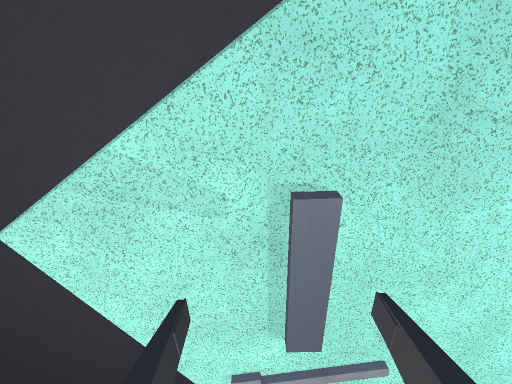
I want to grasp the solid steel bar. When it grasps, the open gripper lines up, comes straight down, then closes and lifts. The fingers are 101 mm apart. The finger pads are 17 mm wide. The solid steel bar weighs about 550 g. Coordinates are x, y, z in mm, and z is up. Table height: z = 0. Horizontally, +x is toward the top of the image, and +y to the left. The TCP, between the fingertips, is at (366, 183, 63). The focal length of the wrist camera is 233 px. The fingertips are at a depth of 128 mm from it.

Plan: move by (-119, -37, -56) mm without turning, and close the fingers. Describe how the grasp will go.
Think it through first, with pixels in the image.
Open fingertips: (255, 346) and (359, 343)
Their height above the table: 8 mm
Way in: clear.
The fingers overlap it by 5 mm from their tips.
Width at the pads: 33 mm
Once gripped, the pads press on it head-on.
Weight: about 550 g
Center of mass: (308, 282), 77 mm horizontally from the middle of where it's gripped
That's more twist than the pads can resist.
Answer: It swings in the fingers, since they grip too far from its center of mass.

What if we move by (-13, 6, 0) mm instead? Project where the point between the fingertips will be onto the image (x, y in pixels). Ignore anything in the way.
(268, 322)

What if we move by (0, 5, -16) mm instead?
(269, 283)

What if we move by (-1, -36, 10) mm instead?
(352, 323)

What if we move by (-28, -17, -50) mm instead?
(293, 277)

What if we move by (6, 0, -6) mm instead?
(279, 290)

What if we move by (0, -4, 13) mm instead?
(291, 328)

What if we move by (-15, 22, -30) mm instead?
(243, 283)

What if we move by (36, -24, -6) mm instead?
(329, 245)
